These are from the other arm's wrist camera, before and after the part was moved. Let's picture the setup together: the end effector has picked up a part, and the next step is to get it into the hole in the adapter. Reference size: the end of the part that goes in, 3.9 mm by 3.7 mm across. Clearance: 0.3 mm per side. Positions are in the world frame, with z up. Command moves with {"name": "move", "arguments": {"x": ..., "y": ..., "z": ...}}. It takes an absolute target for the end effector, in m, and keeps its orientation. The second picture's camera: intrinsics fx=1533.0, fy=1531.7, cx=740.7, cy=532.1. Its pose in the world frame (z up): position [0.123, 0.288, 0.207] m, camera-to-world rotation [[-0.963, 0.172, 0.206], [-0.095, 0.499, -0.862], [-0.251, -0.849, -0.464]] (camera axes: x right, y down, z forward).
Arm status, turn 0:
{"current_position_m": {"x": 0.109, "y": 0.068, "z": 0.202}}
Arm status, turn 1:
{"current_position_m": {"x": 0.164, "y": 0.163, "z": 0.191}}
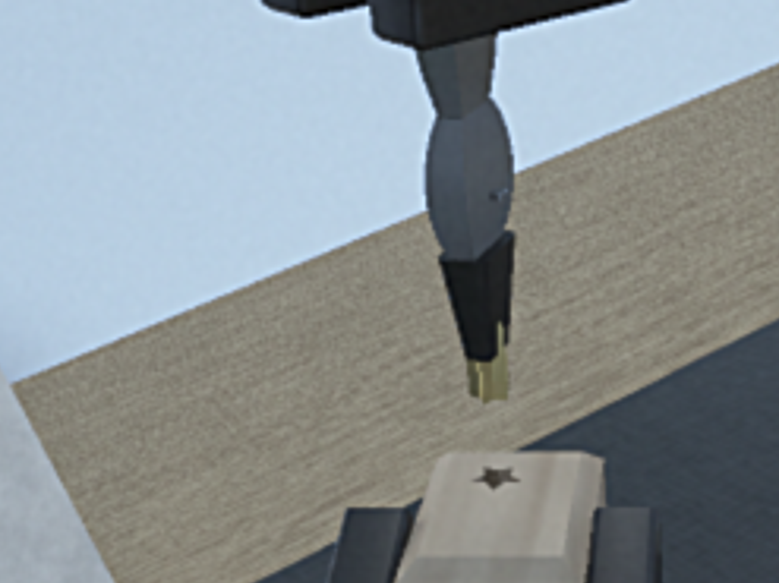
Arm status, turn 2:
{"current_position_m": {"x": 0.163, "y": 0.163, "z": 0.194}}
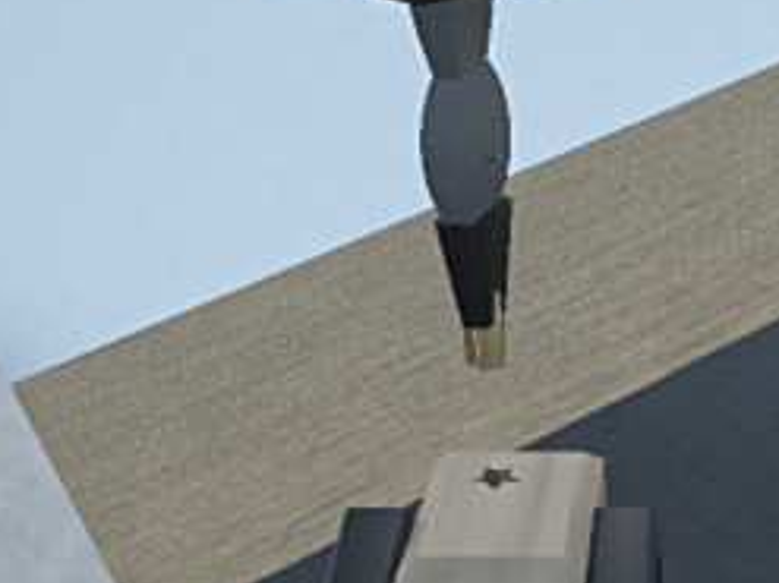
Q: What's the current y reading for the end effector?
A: 0.163
